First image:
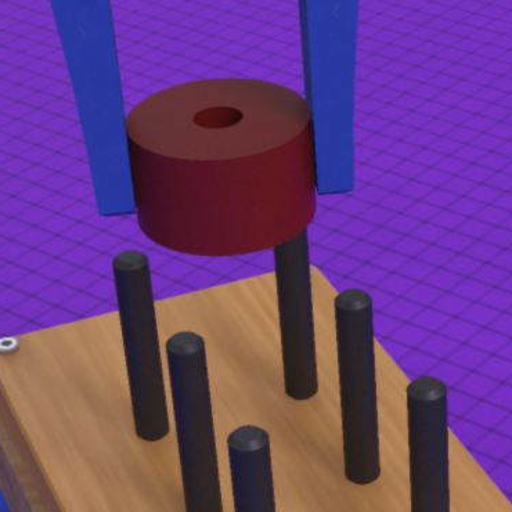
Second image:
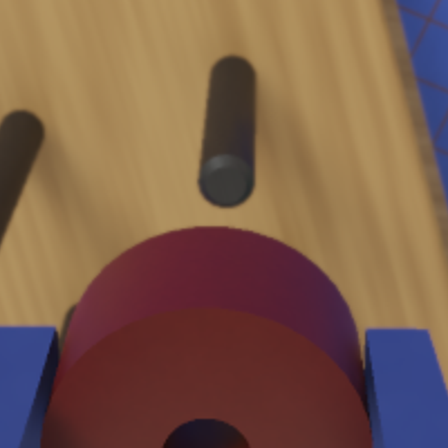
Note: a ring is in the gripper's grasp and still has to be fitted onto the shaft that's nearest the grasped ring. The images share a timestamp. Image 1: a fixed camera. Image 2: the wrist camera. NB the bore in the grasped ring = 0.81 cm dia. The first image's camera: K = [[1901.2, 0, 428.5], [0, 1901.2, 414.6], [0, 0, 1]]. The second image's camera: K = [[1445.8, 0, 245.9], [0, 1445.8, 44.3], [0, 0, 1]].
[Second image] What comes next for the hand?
It's lined up and straight, so push it straight on.
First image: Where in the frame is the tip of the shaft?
(247, 433)
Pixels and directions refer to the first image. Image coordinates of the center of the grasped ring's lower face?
(227, 212)
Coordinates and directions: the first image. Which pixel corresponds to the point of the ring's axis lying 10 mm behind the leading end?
(222, 158)
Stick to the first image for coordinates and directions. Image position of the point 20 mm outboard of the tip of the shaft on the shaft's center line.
(238, 339)
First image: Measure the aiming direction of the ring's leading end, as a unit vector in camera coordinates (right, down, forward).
[0.02, 0.82, 0.57]
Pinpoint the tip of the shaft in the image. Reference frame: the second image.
(226, 185)
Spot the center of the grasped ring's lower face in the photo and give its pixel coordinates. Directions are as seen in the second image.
(213, 360)
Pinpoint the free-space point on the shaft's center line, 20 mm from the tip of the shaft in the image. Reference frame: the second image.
(222, 252)
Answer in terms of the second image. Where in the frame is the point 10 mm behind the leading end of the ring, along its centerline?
(209, 414)
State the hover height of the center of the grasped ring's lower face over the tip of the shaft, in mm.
44.8
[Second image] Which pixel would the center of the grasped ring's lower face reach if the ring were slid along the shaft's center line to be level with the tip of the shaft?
(224, 186)
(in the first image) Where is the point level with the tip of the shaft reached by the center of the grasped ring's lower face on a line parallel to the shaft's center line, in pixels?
(248, 432)
